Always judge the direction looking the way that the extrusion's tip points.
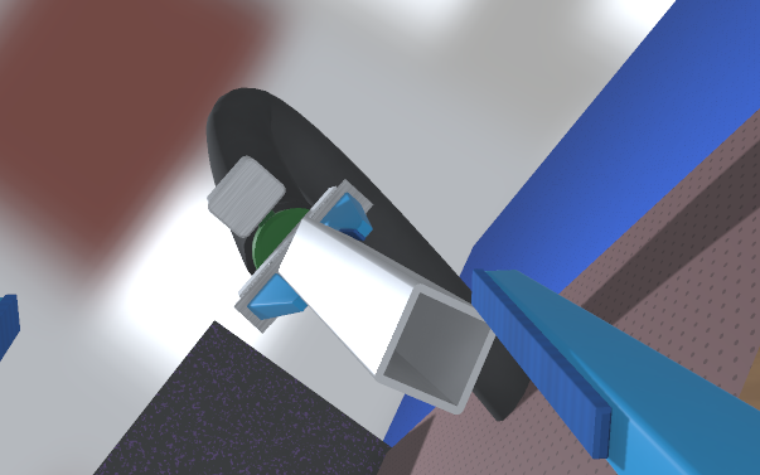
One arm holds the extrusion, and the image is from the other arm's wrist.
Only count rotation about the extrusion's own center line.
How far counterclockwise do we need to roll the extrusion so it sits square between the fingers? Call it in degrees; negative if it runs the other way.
18

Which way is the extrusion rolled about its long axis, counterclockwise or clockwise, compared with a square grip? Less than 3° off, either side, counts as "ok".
Clockwise
